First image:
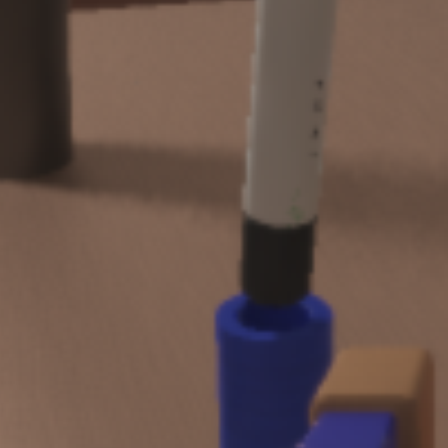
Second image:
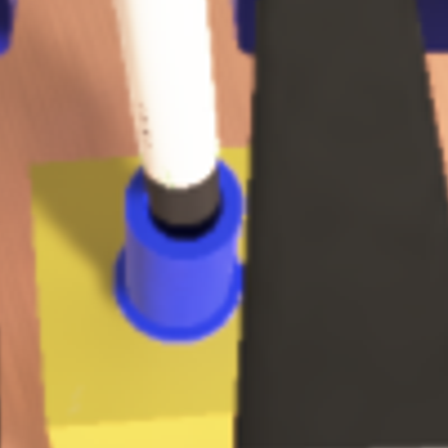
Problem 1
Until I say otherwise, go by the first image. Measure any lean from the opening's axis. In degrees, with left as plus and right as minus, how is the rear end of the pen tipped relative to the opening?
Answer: -3.8°

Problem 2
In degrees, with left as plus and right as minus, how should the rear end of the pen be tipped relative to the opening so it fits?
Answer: +3.8°

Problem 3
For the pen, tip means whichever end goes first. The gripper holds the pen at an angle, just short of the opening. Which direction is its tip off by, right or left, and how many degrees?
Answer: Left, 3.8 degrees

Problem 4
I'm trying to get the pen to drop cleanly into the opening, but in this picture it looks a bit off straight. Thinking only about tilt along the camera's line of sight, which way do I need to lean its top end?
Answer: Away from the camera
